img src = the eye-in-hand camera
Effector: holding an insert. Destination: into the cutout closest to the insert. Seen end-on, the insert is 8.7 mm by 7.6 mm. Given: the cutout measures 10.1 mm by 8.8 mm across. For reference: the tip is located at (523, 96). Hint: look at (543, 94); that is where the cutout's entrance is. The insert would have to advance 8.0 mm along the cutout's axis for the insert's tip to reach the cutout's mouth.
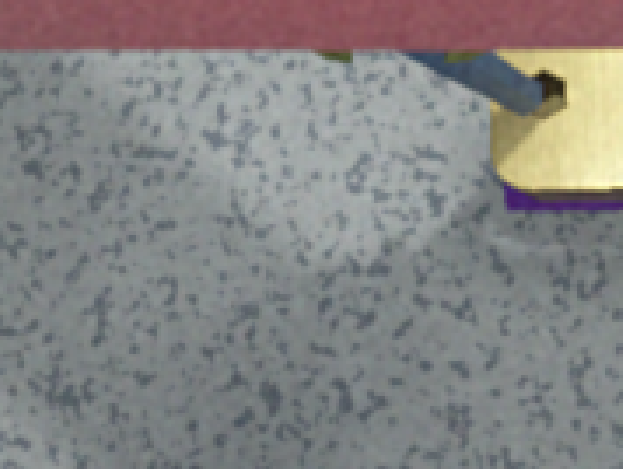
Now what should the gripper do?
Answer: Swing the insert's tail end 8° right, pivoting on its tip. Shift the insert 3.2 mm right and 1.6 mm up in the image. Then push it straight in.
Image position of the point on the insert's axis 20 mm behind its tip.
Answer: (495, 79)
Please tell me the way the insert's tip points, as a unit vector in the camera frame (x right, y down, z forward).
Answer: [0.39, 0.16, 0.91]
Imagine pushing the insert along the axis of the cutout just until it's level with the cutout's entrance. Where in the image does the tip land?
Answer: (528, 102)
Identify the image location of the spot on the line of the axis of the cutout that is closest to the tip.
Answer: (539, 87)
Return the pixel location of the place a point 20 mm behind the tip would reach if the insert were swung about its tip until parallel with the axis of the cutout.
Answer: (510, 77)
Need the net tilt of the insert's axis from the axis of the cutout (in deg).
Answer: 8
